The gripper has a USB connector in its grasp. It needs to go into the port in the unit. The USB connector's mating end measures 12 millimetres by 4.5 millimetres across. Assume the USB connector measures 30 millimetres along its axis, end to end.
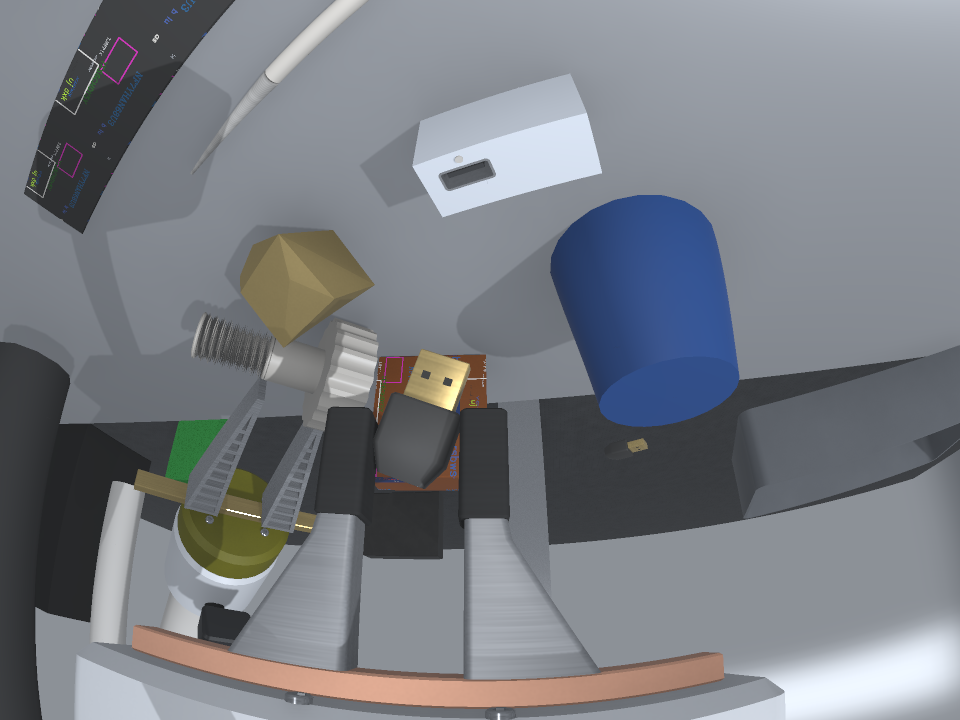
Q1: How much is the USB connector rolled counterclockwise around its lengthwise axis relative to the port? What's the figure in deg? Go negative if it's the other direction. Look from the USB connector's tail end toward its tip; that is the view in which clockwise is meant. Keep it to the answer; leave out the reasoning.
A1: -22
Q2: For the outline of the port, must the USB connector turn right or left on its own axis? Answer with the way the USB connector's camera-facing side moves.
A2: Left
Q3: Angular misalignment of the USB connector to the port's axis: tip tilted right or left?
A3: Right
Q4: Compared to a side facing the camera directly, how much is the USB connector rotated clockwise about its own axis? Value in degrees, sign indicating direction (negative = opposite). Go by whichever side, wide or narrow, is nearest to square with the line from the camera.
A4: -11
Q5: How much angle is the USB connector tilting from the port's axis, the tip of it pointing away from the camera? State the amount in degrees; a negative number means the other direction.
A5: -15
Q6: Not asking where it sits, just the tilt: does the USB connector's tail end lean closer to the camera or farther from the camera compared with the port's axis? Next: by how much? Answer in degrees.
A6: Farther, 15°
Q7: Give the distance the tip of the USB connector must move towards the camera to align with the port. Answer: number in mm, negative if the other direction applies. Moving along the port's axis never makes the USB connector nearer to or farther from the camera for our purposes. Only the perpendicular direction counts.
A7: 23.1
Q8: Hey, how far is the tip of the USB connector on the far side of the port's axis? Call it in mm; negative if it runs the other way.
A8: 23.1
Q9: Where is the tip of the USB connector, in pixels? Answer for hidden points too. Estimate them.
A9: (446, 358)
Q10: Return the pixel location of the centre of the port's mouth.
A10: (467, 175)
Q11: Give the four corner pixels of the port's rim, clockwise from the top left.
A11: (440, 175), (487, 160), (494, 175), (448, 189)
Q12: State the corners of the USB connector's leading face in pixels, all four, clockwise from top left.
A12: (421, 347), (470, 363), (471, 369), (423, 354)
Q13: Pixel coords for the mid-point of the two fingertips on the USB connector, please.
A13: (418, 419)
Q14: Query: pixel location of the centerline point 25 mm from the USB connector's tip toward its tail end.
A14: (408, 460)
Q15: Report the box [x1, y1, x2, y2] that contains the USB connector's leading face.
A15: [421, 347, 471, 369]
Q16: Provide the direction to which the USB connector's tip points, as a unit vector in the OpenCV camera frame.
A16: [0.32, -0.90, 0.30]
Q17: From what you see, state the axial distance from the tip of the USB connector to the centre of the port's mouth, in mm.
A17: 39.7 mm
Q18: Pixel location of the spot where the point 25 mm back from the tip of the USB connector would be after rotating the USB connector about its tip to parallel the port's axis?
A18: (443, 460)
